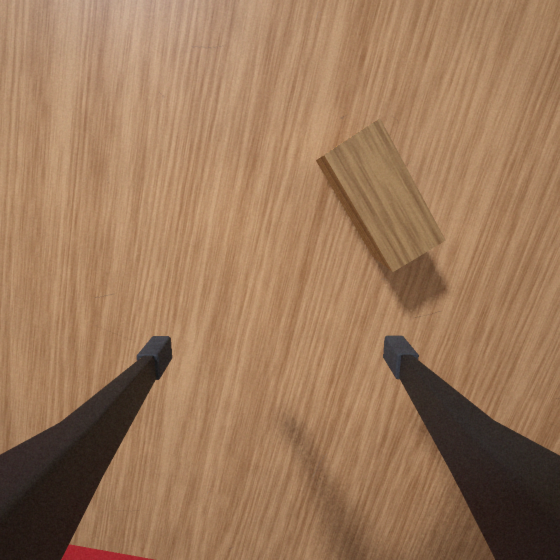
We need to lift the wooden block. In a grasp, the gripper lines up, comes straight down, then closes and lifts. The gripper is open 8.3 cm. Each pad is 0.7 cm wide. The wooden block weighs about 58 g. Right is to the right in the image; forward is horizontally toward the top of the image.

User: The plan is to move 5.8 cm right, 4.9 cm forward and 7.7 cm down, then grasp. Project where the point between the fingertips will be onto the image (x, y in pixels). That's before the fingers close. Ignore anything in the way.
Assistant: [380, 208]

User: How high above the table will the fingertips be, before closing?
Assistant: 2.5 cm

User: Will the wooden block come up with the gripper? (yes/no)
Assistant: yes
